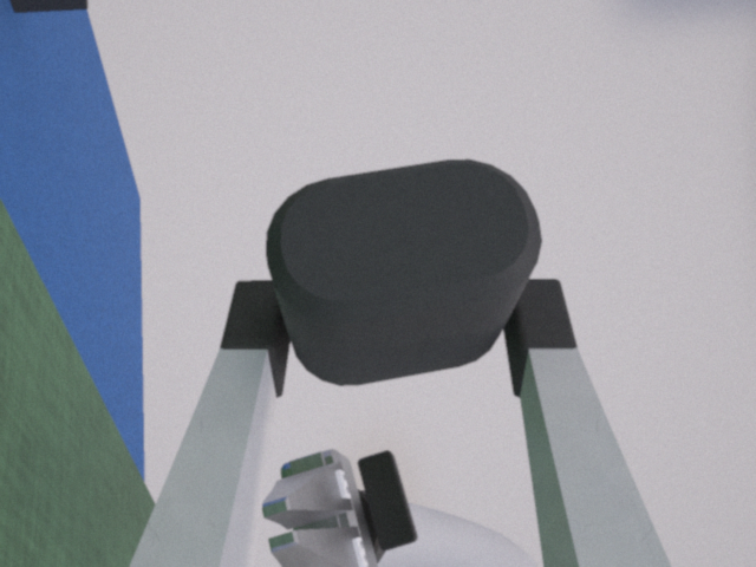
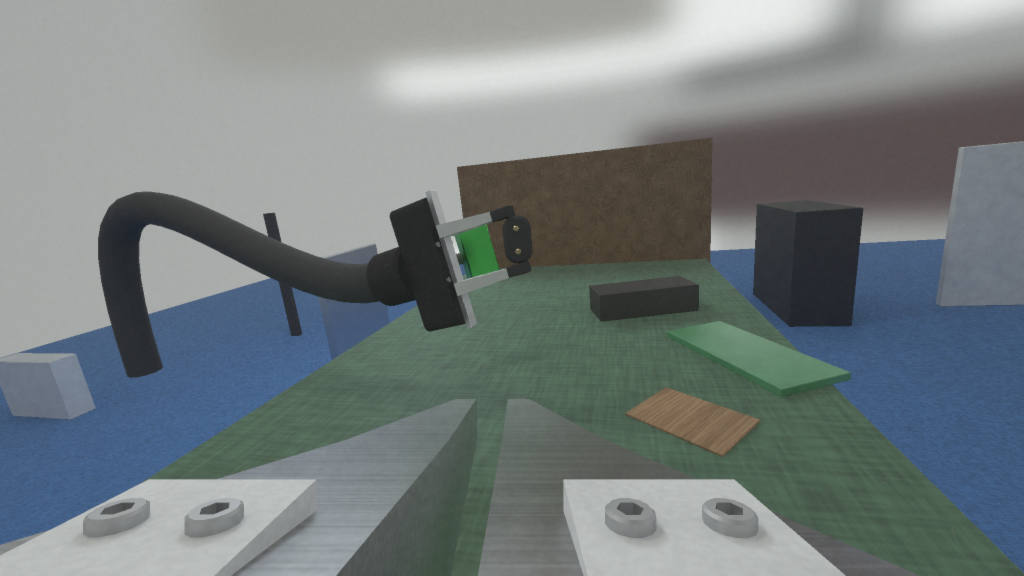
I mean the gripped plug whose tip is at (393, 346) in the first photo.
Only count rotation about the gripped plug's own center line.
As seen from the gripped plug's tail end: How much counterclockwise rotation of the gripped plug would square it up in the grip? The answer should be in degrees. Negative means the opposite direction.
-11
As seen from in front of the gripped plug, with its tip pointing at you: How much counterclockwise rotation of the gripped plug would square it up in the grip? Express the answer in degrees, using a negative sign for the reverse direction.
11
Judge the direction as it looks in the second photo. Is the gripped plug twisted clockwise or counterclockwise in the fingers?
Clockwise
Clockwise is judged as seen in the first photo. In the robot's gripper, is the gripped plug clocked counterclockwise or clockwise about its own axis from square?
Counterclockwise
